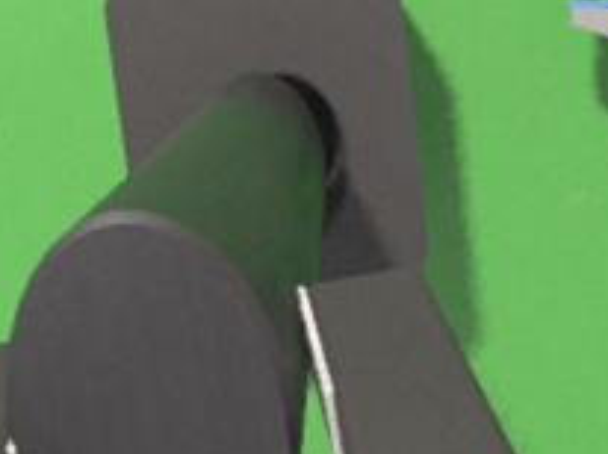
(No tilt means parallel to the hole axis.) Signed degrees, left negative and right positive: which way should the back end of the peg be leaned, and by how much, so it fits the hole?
+5°
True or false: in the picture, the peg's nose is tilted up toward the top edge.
False
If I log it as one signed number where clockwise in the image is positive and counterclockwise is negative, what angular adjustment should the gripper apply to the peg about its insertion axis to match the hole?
3°
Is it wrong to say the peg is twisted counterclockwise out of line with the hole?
No
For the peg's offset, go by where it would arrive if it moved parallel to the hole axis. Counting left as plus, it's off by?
5.8 mm
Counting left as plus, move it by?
-5.8 mm
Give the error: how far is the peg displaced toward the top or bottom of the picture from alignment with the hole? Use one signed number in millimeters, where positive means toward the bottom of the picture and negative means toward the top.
-2.3 mm
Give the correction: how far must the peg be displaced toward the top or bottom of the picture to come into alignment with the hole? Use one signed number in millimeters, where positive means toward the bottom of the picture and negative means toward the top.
+2.3 mm
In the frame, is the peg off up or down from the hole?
up
